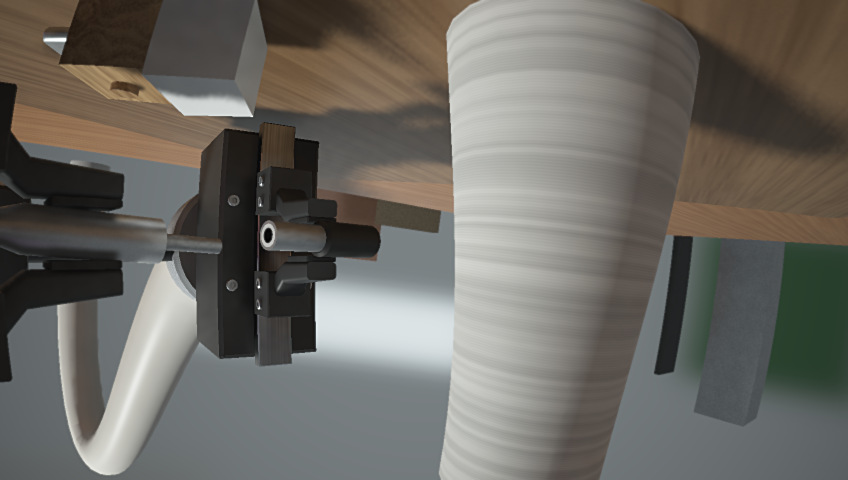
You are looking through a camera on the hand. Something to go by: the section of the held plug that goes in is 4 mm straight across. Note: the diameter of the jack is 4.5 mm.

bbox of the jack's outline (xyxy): [263, 227, 272, 243]
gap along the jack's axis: 16 mm
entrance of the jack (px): (268, 235)
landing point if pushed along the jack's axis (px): (268, 248)

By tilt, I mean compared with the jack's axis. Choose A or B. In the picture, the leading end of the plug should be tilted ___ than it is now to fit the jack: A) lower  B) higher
B

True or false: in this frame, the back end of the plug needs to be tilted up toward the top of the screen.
False
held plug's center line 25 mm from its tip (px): (132, 238)
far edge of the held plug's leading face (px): (217, 246)
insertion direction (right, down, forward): [0.57, 0.04, 0.82]
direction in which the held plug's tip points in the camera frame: [0.57, 0.08, 0.82]
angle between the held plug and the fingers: 4 degrees

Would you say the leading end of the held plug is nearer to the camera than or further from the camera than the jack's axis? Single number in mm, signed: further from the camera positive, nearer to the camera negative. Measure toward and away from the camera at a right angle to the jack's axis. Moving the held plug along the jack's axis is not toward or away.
0
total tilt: 2 degrees
